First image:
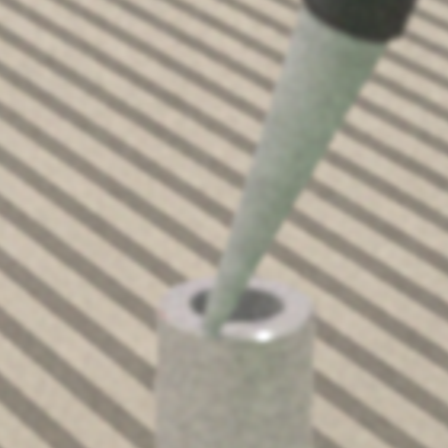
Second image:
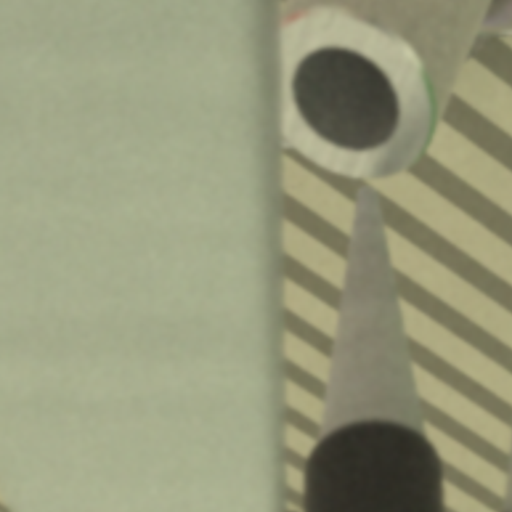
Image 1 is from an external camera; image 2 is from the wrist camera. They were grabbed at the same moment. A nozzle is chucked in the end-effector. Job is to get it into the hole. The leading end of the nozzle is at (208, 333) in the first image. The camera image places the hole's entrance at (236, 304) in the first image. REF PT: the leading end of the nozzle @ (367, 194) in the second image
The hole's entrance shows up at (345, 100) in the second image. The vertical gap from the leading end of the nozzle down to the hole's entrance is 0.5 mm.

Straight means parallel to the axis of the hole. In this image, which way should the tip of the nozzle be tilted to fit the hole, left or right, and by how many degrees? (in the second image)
Right, 14 degrees

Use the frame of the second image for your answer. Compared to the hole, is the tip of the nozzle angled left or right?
Left.

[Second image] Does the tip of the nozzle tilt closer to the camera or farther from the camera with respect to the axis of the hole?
Farther

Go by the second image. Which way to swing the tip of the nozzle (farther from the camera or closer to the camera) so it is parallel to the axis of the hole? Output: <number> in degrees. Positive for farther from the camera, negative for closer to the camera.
-15

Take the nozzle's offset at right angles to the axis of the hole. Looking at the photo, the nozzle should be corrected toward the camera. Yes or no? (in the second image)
Yes
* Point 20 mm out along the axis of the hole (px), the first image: (241, 133)
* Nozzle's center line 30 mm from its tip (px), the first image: (315, 90)
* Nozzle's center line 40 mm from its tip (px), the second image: (373, 480)
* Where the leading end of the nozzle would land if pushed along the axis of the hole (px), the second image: (368, 191)
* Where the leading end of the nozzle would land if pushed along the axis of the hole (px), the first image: (207, 337)
